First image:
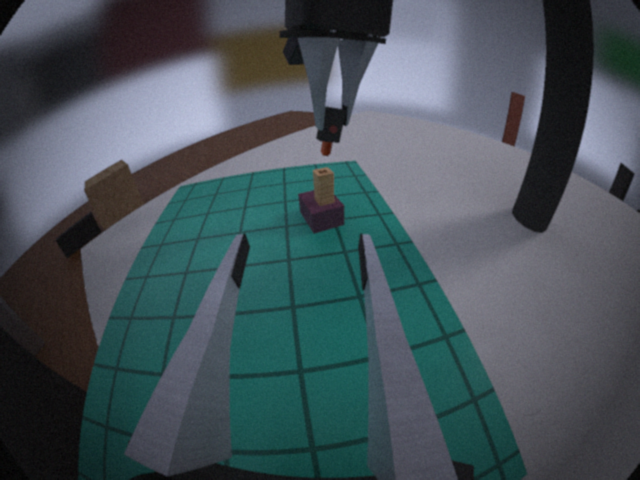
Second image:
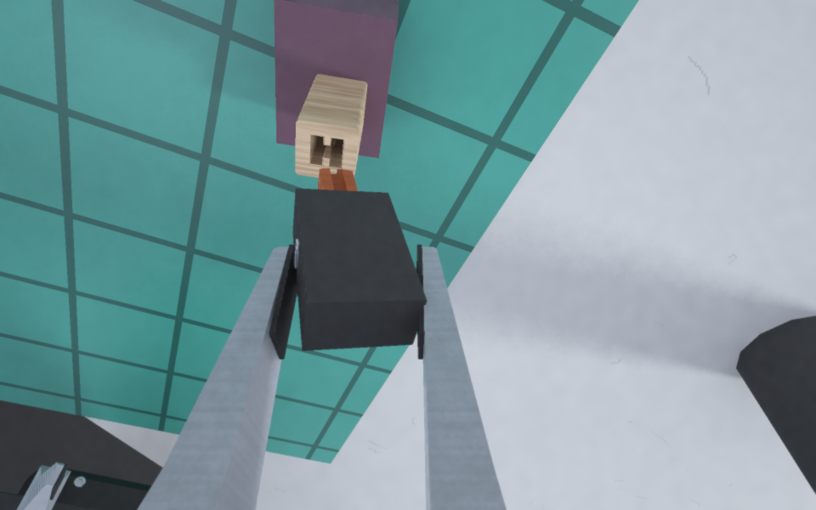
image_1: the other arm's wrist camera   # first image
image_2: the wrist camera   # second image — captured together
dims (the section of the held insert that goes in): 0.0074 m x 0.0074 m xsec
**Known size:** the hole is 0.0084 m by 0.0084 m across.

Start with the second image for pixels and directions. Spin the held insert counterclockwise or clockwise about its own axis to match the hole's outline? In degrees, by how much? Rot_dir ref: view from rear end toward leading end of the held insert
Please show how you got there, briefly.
Across its leading end, its midline runs from (323, 176) to (341, 177)
Matched to the hole, that would run from (323, 176) to (341, 176)
So it's rolled about 2° clockwise
So: Counterclockwise, 2°

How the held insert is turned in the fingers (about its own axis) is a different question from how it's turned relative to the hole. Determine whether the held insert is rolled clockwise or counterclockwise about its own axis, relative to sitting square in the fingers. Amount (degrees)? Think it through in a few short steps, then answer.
Across its leading end, its midline runs from (323, 176) to (341, 177)
Square in the fingers, that would run from (323, 177) to (341, 175)
So it's rolled about 12° clockwise
So: Clockwise, 12°

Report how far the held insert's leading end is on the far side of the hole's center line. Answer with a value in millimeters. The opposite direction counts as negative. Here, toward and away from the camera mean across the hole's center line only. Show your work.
The second image: leading end at (332, 176), hole at (326, 152)
The first image: leading end at (324, 155), hole at (323, 171)
Let g be the gap along the axis, d the offset away from the second image's camera, and s the offset to the right in the second image
s ≈ 3.0 mm
In the second image it looks 4.9 mm out along the axis: 0.49 g + 0.87 d - 0.02 s = 4.9
In the first image it looks 15.0 mm out along the axis: 0.91 g - 0.4 d + 0.09 s = 15.0
Solving: g = 15.0 mm, d = -2.7 mm
So: -2.7
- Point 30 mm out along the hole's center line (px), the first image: (321, 141)
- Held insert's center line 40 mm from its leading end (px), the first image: (332, 114)
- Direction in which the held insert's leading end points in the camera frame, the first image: [-0.18, 0.82, 0.55]
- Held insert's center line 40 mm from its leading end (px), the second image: (358, 298)
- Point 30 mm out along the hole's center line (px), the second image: (307, 220)
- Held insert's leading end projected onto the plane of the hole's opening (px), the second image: (339, 146)
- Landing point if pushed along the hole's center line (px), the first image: (325, 170)

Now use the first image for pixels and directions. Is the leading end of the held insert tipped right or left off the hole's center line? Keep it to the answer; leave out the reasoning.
Left

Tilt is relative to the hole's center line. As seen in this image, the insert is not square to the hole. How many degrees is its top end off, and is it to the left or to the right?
12 degrees, to the right
